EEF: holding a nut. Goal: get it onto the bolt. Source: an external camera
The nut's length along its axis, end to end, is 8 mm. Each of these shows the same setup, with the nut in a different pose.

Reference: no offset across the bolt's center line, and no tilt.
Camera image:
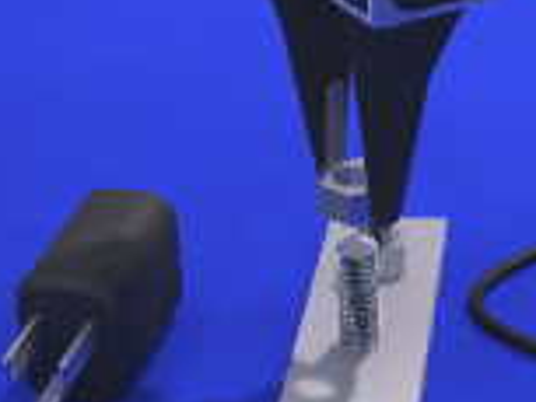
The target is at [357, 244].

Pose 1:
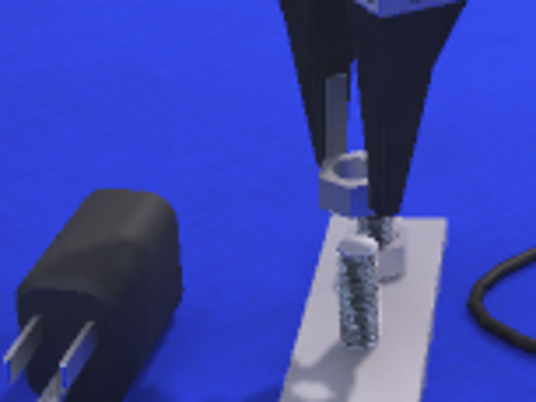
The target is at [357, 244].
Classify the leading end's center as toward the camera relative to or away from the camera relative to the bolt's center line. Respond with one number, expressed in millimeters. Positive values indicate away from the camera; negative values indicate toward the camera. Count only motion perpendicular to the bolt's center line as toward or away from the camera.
0.0

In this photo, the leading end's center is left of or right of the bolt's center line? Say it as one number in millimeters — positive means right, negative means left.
0.0

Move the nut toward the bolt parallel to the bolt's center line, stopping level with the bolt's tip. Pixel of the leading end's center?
[357, 244]

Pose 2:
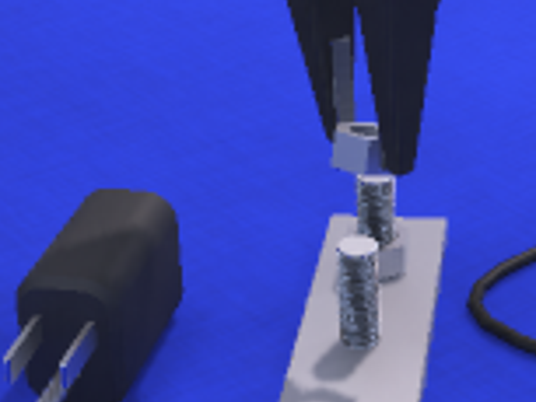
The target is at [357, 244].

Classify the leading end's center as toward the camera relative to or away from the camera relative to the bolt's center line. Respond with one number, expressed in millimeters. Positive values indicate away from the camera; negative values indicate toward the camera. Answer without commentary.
-4.9

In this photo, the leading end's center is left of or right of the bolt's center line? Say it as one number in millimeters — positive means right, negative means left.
2.7

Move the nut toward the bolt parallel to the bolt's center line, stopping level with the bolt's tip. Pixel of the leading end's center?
[369, 255]

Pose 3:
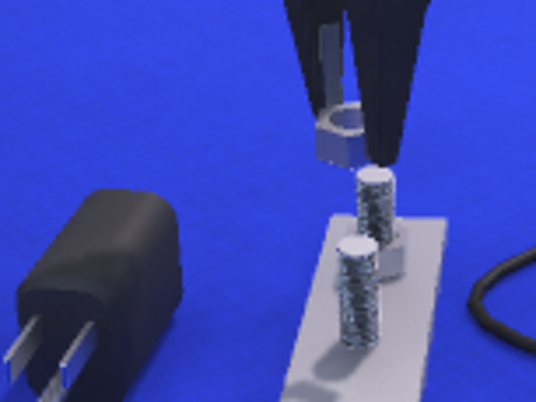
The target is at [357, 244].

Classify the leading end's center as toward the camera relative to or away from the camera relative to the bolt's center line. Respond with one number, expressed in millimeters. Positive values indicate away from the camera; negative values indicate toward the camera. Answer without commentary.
-0.2

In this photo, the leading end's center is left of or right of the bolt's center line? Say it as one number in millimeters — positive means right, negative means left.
-0.3

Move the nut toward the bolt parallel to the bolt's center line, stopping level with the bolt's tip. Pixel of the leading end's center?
[356, 245]

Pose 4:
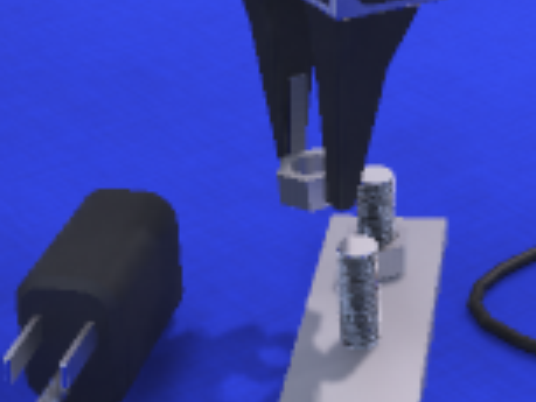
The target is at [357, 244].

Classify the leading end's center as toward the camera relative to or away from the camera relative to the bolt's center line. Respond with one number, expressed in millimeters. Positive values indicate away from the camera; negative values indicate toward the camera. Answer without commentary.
21.6

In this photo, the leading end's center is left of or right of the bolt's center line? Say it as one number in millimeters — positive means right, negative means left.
-9.5

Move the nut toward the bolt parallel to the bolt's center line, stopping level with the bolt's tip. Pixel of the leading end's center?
[316, 202]

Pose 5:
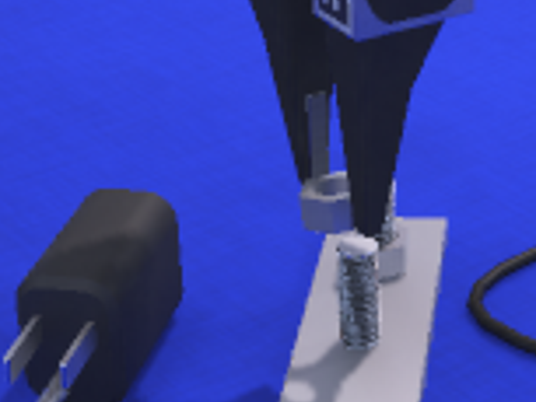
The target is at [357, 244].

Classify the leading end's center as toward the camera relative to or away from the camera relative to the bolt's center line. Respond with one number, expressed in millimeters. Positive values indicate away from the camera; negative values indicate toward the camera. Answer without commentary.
-2.3

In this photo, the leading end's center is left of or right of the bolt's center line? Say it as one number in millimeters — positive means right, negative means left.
-3.7

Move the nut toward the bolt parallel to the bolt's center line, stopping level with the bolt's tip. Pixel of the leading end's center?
[341, 250]
